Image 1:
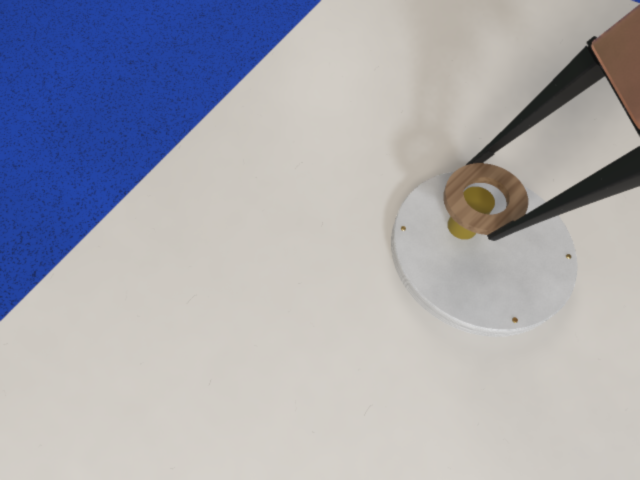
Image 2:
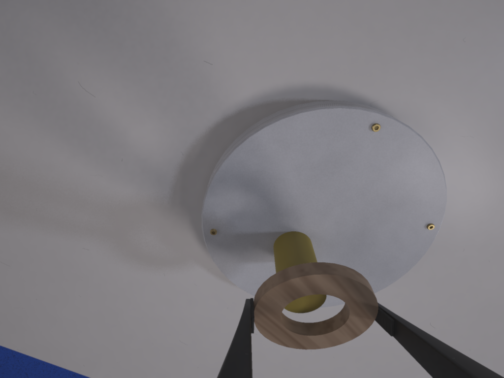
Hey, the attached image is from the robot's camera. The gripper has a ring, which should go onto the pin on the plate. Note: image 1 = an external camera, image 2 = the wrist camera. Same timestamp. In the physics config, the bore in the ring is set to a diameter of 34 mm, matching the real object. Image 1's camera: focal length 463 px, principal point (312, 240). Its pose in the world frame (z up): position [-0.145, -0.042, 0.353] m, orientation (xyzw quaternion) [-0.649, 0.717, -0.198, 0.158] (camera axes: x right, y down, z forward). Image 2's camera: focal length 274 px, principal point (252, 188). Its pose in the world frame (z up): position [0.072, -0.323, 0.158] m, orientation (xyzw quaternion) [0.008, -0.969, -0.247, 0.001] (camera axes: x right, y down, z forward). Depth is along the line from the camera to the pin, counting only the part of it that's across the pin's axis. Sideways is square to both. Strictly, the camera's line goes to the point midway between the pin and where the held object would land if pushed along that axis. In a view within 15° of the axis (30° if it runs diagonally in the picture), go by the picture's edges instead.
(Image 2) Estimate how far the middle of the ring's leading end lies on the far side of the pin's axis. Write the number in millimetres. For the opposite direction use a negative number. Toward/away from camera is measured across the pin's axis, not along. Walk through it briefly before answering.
Image 2: leading end at (312, 303), pin at (302, 297)
Image 1: leading end at (483, 200), pin at (478, 199)
Let g be the gap along the axis, d the offset away from image 2's camera, and s the offset to the right in image 2
s ≈ 4.4 mm
In image 2 it looks 3.5 mm out along the axis: 0.78 g + 0.63 d - 0.01 s = 3.5
In image 1 it looks 1.0 mm out along the axis: 0.64 g - 0.63 d - 0.44 s = 1.0
Solving: g = 4.6 mm, d = 0.0 mm
So: 0.0

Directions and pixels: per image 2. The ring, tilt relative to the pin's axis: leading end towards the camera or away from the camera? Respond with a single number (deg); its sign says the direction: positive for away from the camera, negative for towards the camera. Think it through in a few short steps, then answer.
Leading end at (312, 303)
10 mm back along its center line: (316, 321)
If it were straight, that would be at (316, 320)
The difference has a component of 0.7 px away from the camera
At about 1.32 px/mm, that's 0.7 / 1.32 = 0.5 mm
Its back end leans asin(0.5 / 10) = 3° that way, so its leading end points towards the camera
So: -3

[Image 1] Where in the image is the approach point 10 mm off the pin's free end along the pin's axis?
(483, 192)

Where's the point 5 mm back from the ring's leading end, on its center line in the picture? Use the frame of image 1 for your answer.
(485, 197)

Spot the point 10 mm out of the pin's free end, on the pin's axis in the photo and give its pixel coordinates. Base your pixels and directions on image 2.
(305, 313)

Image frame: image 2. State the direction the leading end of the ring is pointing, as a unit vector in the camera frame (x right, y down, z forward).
[0.00, -0.53, 0.85]

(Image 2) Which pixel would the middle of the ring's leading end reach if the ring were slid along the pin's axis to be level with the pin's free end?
(310, 296)

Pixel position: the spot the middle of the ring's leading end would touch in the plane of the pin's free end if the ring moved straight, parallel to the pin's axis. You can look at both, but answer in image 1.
(481, 204)

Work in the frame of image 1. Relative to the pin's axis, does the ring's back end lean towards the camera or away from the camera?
Towards

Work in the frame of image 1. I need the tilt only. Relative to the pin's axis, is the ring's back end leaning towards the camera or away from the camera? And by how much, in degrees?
Towards, 2°
